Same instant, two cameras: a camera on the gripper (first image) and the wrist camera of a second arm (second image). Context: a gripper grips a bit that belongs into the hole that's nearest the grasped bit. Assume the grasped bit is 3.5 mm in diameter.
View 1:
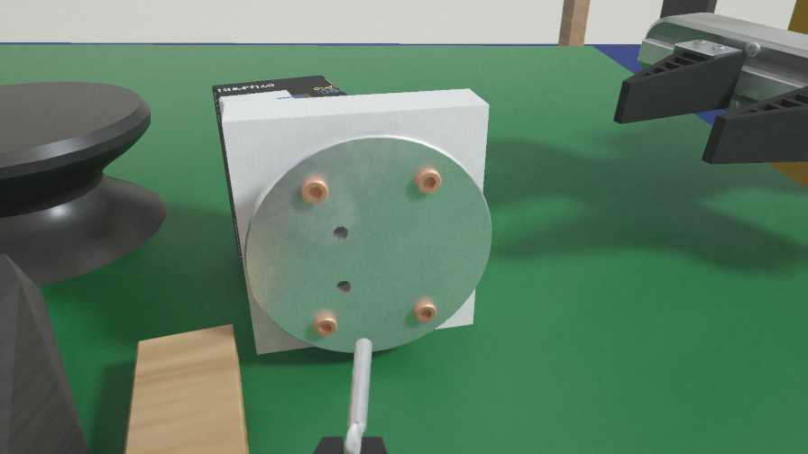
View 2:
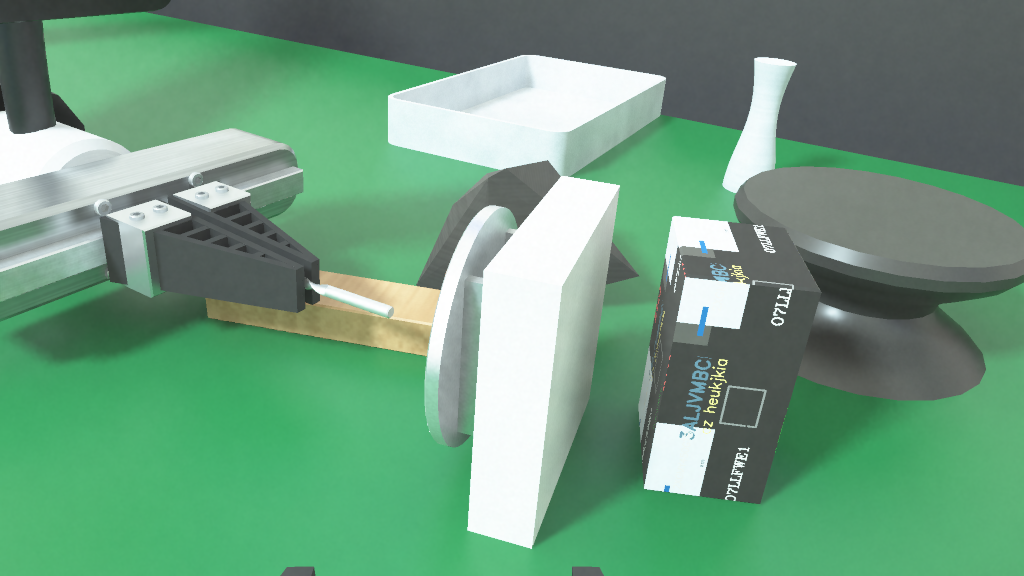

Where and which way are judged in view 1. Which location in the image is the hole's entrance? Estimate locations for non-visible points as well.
(343, 287)
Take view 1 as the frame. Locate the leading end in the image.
(363, 343)
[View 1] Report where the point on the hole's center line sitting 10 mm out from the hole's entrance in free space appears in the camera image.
(349, 310)
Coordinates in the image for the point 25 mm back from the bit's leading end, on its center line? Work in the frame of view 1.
(355, 440)
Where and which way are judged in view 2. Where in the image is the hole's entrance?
(479, 338)
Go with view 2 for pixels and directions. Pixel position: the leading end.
(391, 312)
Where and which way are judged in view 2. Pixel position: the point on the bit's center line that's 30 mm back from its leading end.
(308, 284)
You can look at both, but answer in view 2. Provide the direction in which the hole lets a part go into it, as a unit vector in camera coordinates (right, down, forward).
[0.95, 0.20, -0.23]
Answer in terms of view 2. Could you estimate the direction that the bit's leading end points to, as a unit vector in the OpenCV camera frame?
[0.87, 0.26, -0.42]
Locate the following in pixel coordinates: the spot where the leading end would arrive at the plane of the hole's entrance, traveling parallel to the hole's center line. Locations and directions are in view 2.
(478, 332)
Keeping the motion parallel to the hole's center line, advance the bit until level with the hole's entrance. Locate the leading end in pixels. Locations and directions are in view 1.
(347, 278)
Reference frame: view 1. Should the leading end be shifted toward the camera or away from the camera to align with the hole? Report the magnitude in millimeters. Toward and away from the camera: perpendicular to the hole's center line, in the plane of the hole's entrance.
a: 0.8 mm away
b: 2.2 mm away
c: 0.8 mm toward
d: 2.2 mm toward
b
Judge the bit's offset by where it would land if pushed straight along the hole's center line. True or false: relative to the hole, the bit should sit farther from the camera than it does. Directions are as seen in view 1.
True
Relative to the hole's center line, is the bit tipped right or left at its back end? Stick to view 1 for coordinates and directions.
left
